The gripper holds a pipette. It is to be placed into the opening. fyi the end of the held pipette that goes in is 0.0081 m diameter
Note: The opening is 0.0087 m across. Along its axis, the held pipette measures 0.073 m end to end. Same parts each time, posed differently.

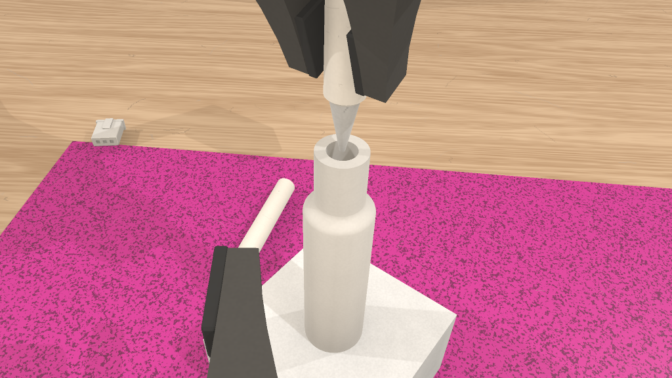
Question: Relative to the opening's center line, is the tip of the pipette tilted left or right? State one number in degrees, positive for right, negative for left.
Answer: 0

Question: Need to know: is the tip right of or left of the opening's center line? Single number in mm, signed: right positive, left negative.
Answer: 0

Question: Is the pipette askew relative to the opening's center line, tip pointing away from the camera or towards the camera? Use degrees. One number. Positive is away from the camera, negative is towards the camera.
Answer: 0

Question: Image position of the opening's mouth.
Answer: (342, 150)

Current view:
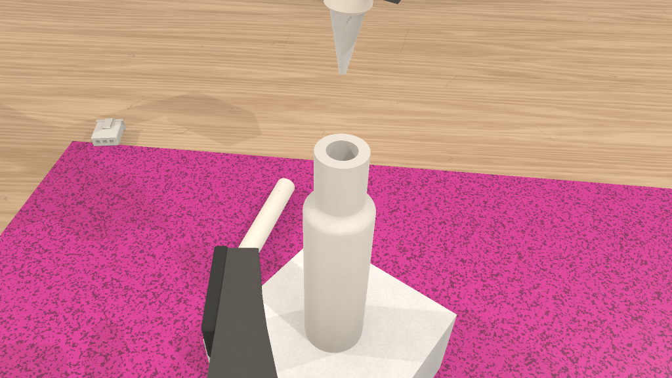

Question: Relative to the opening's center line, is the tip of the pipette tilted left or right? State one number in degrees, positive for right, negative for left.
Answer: -2

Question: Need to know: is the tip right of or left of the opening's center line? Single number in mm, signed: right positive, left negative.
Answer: -1

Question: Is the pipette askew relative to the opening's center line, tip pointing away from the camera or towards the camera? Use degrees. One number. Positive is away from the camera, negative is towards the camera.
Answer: 1

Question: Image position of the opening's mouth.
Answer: (342, 150)

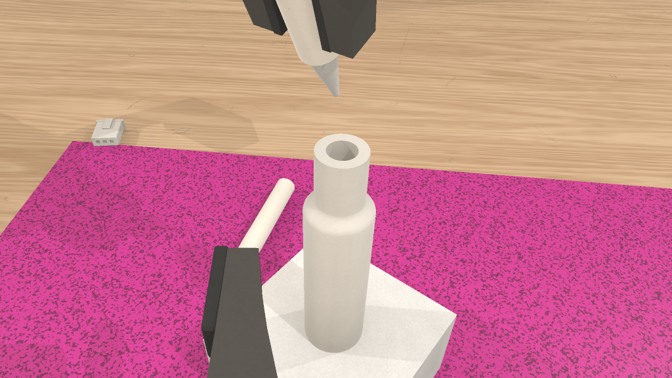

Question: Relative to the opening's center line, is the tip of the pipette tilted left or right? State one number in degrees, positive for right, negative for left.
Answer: 14

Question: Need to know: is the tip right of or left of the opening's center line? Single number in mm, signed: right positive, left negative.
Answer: -2

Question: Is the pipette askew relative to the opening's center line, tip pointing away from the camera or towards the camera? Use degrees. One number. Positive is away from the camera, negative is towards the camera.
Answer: 20

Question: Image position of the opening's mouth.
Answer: (342, 150)

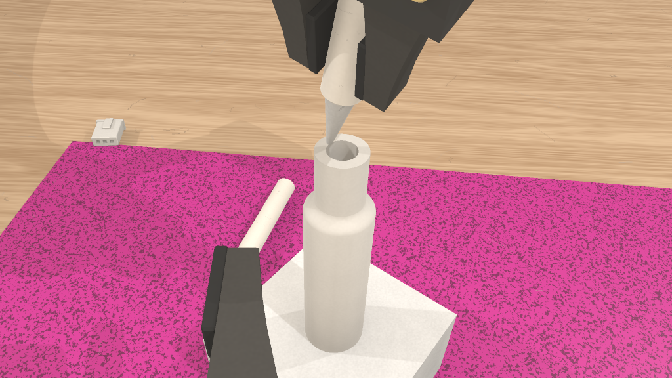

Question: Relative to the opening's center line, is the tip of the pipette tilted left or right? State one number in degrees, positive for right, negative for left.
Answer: -9

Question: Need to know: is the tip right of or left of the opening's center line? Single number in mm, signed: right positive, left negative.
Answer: -4

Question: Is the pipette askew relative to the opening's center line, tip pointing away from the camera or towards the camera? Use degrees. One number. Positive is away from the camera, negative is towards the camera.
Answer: 6

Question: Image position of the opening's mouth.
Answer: (342, 150)
